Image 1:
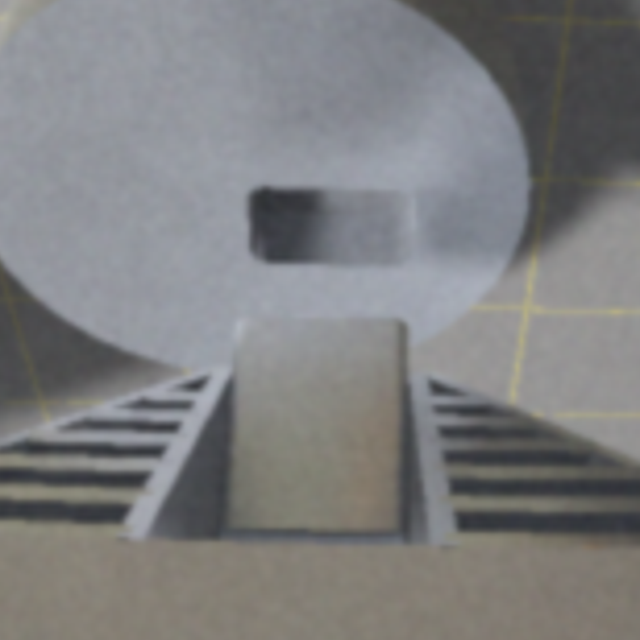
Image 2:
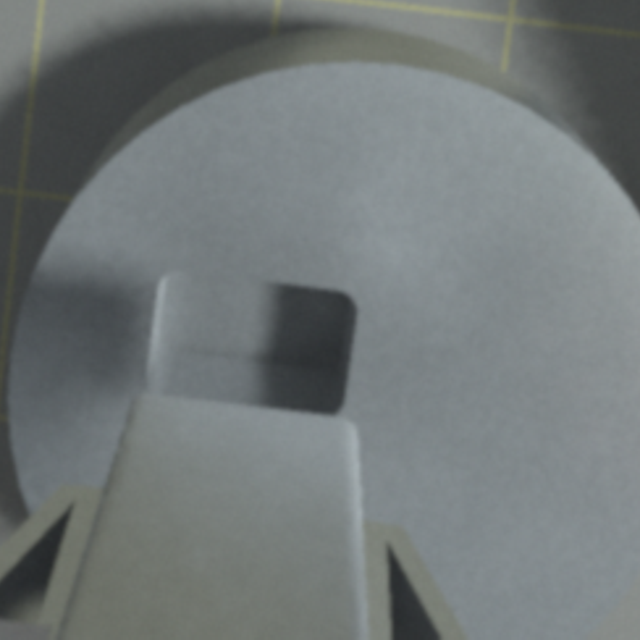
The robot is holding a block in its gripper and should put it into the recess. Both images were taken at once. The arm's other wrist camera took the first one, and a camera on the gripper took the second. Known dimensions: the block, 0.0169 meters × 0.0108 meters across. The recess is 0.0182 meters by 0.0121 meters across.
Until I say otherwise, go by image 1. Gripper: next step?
It's lined up and straight, so slide it straight in.
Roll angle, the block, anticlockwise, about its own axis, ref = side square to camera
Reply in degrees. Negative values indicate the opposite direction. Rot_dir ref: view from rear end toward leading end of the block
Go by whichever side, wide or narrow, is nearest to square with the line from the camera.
3
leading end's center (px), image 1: [323, 349]
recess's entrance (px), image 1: [330, 228]
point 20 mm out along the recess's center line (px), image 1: [321, 367]
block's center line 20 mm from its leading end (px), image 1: [315, 517]
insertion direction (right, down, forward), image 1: [0.04, -0.77, 0.64]
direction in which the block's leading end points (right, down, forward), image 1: [0.03, -0.77, 0.64]
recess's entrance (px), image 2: [251, 344]
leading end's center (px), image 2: [236, 473]
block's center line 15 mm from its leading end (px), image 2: [217, 627]
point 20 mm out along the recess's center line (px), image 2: [237, 483]
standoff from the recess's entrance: 18 mm
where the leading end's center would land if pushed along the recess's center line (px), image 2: [250, 349]
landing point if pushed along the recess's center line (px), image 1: [331, 224]
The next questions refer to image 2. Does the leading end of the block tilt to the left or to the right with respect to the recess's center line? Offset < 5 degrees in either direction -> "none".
none
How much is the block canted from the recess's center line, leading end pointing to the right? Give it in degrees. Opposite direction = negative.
1
